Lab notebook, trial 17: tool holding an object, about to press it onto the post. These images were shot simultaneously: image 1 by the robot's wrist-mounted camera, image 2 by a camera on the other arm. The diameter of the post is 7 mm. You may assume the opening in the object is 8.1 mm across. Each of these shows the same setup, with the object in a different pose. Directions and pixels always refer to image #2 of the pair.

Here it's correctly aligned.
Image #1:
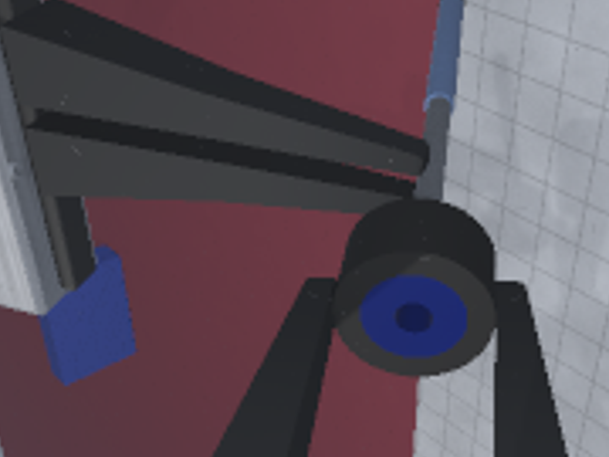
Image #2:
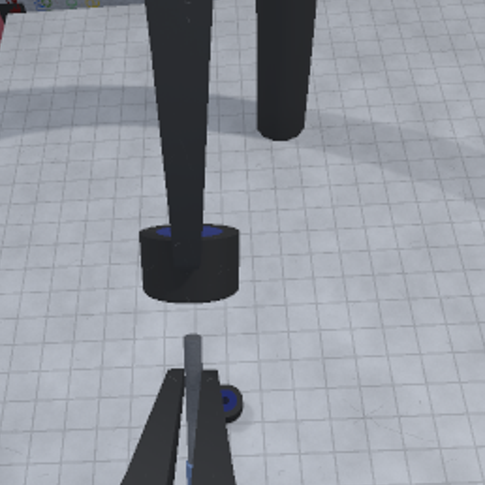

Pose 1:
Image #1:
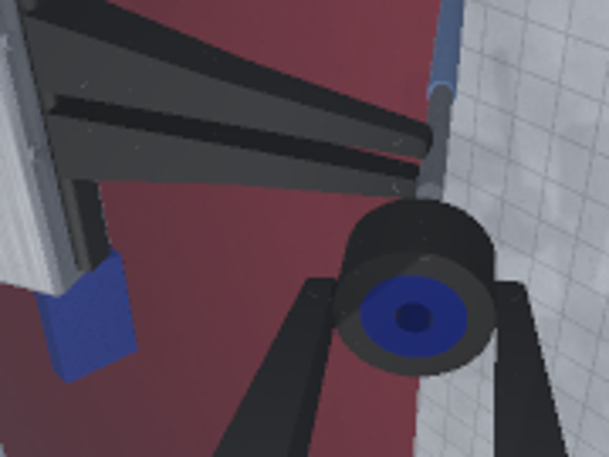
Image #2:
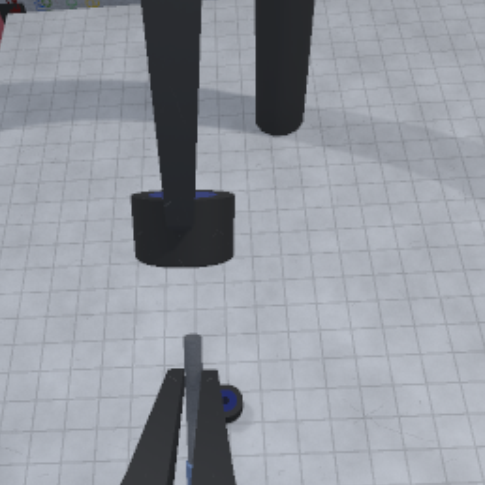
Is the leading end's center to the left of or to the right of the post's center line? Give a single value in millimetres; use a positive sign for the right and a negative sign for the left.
-1.8
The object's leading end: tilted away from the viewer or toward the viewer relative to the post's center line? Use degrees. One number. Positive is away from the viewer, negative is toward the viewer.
0
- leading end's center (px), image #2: x=185, y=256
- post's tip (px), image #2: x=192, y=337

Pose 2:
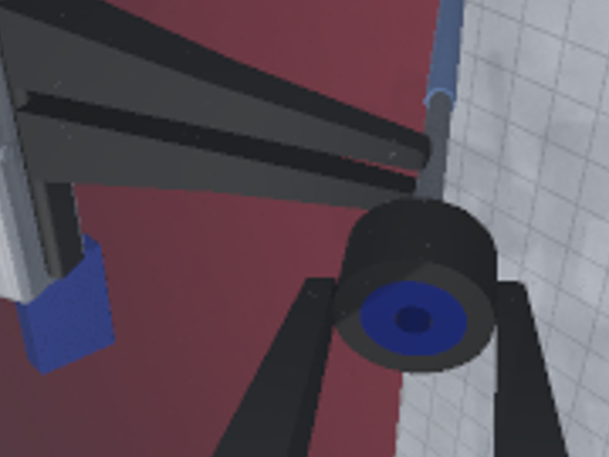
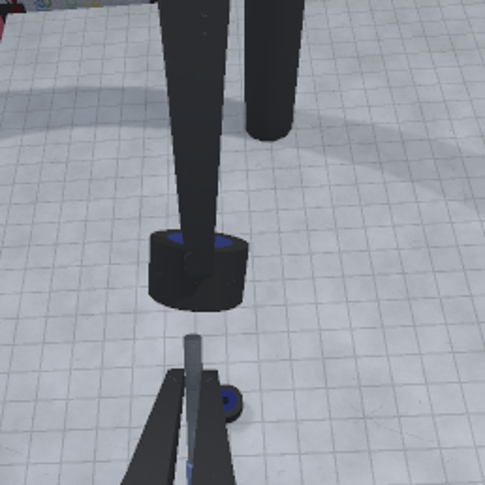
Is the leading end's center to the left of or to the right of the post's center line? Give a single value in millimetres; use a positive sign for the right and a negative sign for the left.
+1.5
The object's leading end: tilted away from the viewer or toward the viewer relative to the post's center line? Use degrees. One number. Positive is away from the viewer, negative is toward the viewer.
+1
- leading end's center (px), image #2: x=195, y=296
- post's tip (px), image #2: x=192, y=337

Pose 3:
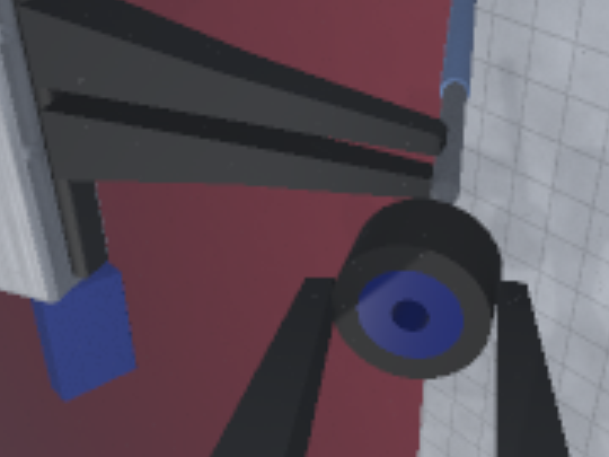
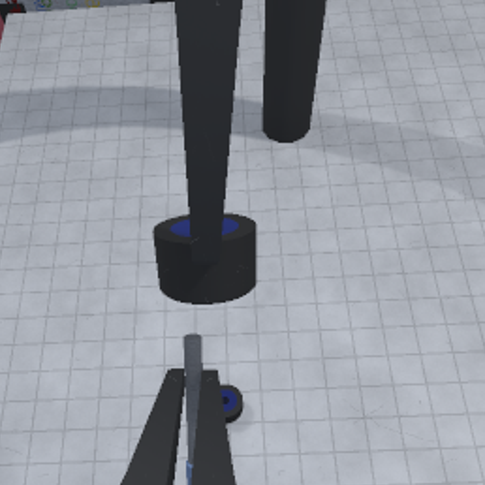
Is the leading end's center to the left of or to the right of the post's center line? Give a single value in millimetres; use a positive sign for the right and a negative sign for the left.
+6.0
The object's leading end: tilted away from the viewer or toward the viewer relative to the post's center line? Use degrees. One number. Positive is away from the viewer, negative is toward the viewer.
+7
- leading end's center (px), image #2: x=208, y=284
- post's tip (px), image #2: x=192, y=337

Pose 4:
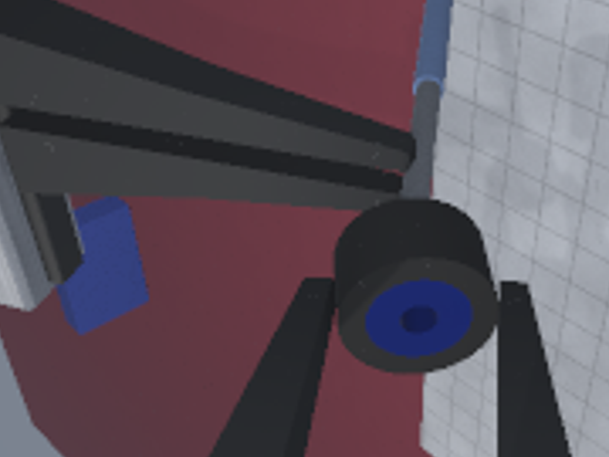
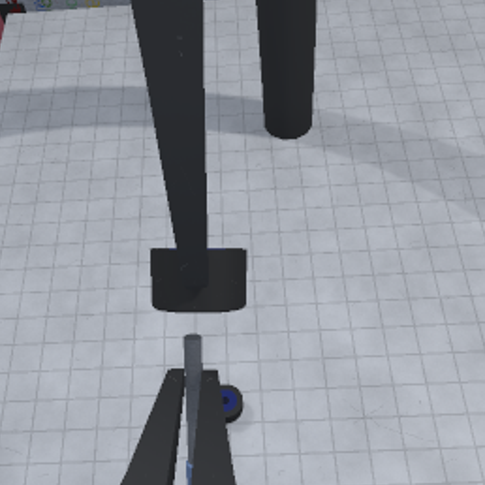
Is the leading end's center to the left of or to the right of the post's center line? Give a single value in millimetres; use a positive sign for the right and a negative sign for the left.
+2.7
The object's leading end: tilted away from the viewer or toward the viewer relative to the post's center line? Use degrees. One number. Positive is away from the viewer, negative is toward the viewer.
-10
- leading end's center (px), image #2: x=199, y=306
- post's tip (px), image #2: x=192, y=337

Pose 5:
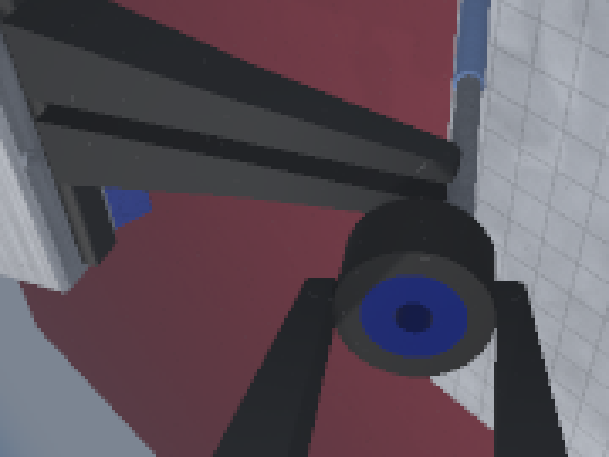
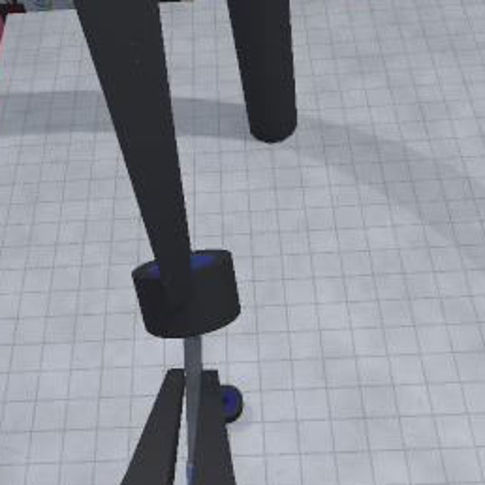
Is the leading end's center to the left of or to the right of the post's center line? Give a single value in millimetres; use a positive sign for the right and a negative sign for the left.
+0.5
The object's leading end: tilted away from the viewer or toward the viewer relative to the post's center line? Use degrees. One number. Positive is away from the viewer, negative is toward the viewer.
-1
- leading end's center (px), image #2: x=193, y=320
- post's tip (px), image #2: x=192, y=337
